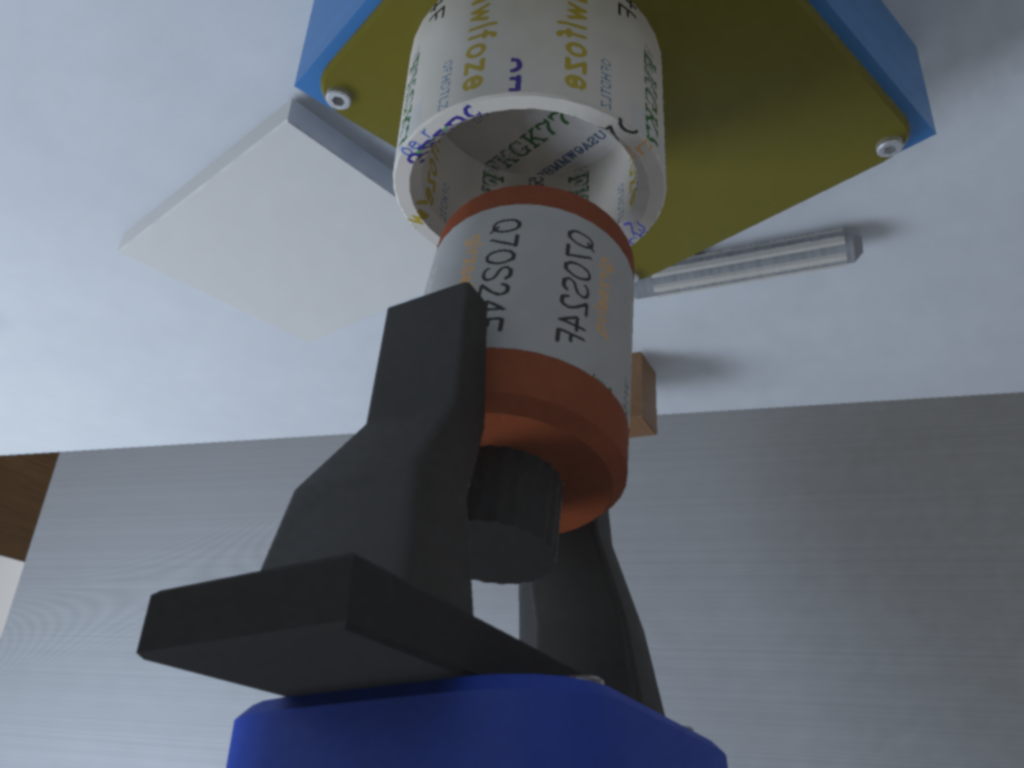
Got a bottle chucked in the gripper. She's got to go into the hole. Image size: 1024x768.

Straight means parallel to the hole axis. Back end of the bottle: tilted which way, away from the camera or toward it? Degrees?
Toward the camera, 14.5°

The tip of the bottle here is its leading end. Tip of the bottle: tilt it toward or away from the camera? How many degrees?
Toward, 14.5°

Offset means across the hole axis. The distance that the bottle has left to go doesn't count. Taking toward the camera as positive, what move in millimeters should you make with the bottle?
3.9 mm

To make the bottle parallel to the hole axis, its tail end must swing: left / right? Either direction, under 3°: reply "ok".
Right

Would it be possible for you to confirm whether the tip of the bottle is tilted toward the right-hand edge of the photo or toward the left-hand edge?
It is tilted toward the right-hand edge.
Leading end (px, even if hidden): (535, 261)
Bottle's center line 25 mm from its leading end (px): (520, 359)
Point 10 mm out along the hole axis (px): (526, 241)
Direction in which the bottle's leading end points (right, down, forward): [0.13, -0.77, 0.63]
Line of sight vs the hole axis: 51.0°
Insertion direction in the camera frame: [0.06, -0.91, 0.42]
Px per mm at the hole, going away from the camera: 3.4
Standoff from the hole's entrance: 11.5 mm
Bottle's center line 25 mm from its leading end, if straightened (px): (529, 380)
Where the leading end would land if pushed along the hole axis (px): (538, 212)
